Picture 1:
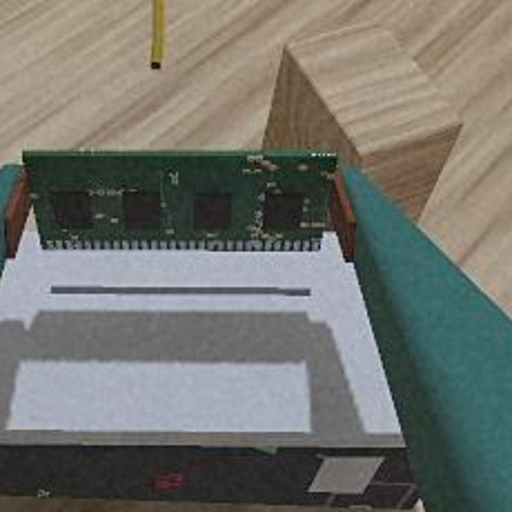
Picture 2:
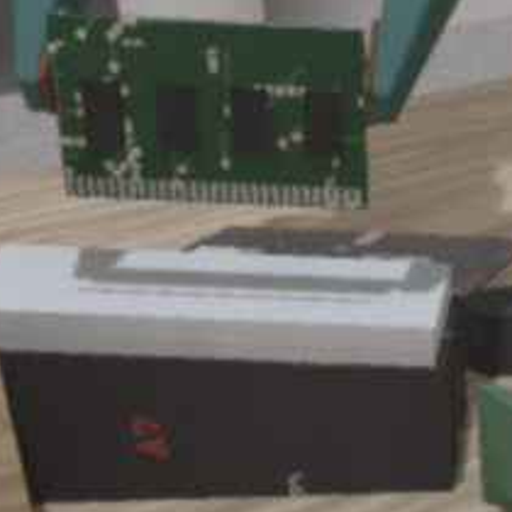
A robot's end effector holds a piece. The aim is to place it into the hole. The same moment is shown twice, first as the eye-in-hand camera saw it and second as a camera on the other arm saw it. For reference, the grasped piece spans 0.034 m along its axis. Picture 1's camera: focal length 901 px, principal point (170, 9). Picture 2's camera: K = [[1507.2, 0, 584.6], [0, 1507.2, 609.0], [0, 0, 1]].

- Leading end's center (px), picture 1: (180, 247)
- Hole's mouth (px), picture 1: (180, 290)
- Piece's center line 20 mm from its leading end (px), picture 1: (179, 194)
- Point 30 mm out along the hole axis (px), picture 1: (179, 219)
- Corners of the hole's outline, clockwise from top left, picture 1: (53, 286), (307, 287), (308, 295), (52, 293)
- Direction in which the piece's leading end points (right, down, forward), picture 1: [0.01, 0.71, 0.70]
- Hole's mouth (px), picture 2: (225, 295)
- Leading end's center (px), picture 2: (218, 202)
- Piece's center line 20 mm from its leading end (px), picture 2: (211, 97)
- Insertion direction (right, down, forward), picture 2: [-0.05, 0.88, 0.47]
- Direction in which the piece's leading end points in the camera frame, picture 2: [-0.05, 0.88, 0.48]
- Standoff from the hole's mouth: 18.8 mm
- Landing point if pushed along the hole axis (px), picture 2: (224, 295)
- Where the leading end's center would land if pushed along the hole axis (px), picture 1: (180, 291)
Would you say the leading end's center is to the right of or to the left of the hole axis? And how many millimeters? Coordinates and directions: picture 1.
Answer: Right, 0.1 mm
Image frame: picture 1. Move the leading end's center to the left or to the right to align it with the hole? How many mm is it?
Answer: Left, 0.1 mm
